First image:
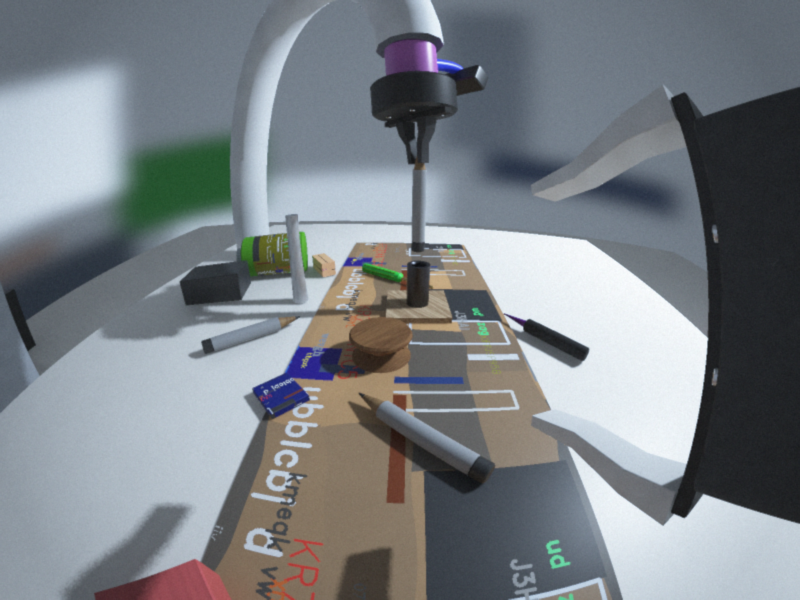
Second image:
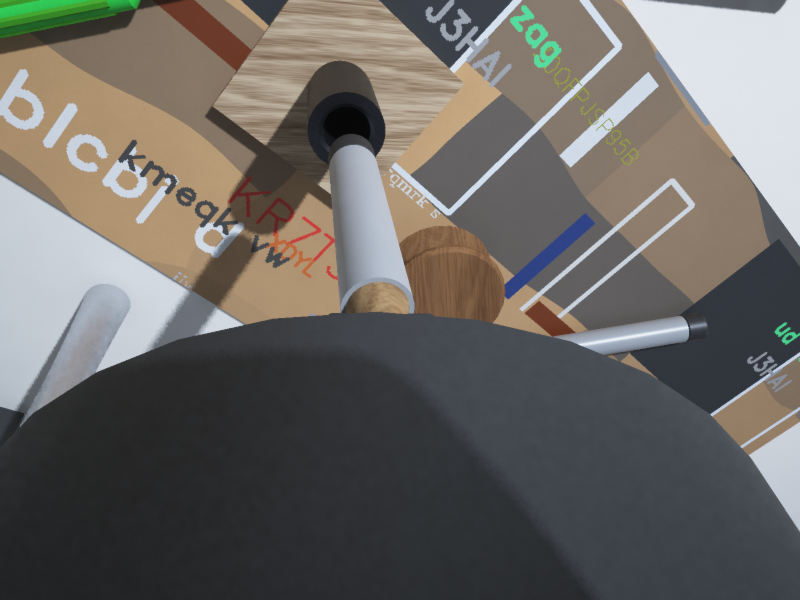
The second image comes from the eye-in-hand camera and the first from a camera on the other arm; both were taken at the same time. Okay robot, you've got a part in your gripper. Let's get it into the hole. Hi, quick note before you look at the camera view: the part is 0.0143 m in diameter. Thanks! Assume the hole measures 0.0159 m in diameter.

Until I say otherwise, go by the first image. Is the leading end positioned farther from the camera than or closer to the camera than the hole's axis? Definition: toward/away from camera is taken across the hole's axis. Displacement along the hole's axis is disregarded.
Closer
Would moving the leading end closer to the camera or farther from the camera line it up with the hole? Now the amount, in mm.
Farther, 2 mm
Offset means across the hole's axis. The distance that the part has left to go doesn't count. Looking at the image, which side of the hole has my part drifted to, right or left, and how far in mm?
Left, 1 mm
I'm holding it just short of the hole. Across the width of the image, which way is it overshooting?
To the left.
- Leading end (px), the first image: x=417, y=250
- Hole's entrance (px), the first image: x=418, y=264
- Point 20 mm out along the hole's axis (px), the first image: x=419, y=246
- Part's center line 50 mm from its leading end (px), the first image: x=418, y=204
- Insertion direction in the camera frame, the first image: [-0.01, 0.89, 0.45]
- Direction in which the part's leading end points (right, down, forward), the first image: [-0.01, 0.89, 0.45]
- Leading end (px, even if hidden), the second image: x=351, y=155
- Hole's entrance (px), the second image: x=346, y=131
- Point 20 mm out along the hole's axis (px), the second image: x=350, y=152
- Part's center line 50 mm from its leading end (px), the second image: x=363, y=227
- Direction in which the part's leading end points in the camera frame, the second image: [-0.13, -0.54, 0.83]
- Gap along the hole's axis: 16 mm
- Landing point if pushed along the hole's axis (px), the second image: x=348, y=139
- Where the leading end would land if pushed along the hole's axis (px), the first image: x=417, y=264
